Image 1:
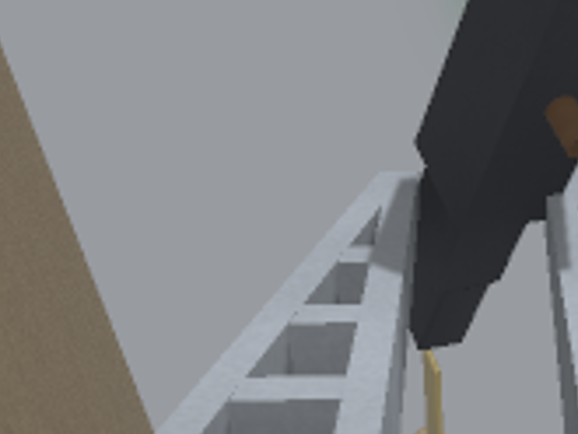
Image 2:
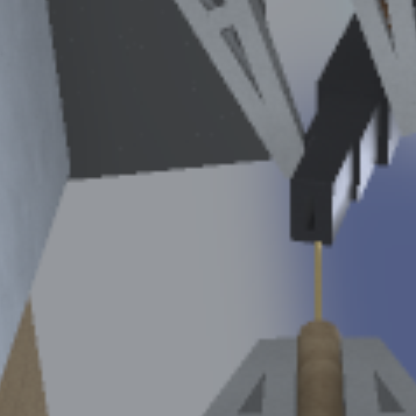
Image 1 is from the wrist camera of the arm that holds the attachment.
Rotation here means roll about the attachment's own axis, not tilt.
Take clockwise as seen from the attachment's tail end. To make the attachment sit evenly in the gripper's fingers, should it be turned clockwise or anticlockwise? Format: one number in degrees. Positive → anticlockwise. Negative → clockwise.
-23.3

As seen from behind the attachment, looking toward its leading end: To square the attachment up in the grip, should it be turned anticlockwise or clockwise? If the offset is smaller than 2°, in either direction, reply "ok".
Clockwise

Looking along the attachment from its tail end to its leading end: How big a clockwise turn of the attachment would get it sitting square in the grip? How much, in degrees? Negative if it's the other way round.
23.3
